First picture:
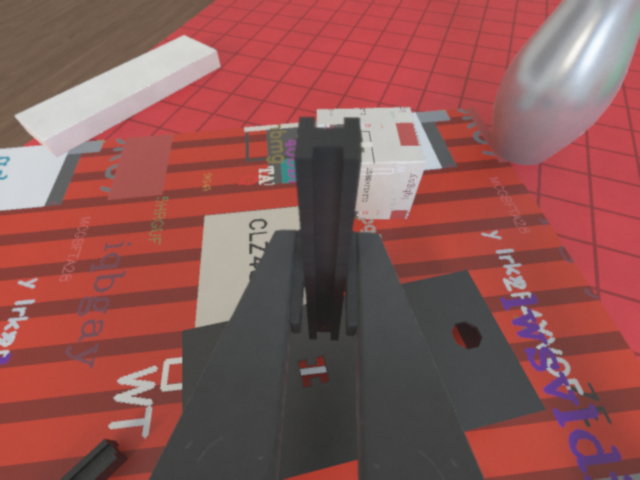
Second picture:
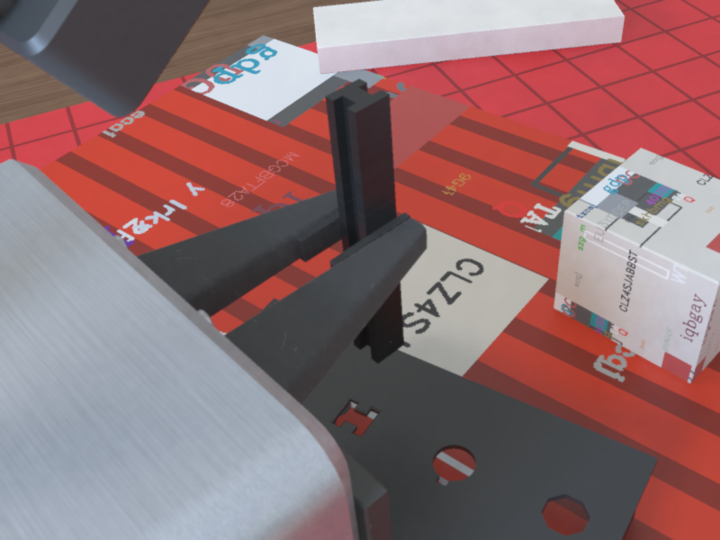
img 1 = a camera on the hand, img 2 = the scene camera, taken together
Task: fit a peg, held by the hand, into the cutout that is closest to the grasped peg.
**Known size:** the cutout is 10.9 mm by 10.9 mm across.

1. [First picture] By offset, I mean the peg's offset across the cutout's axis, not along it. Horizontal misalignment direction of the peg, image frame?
right

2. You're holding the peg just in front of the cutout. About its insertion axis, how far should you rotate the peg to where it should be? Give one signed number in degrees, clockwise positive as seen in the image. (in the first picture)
-16°

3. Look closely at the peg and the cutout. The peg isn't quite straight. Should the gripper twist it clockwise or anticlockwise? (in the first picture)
anticlockwise

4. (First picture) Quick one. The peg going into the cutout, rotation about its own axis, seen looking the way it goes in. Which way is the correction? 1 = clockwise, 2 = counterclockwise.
2

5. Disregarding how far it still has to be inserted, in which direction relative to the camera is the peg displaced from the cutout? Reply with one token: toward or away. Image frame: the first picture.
away
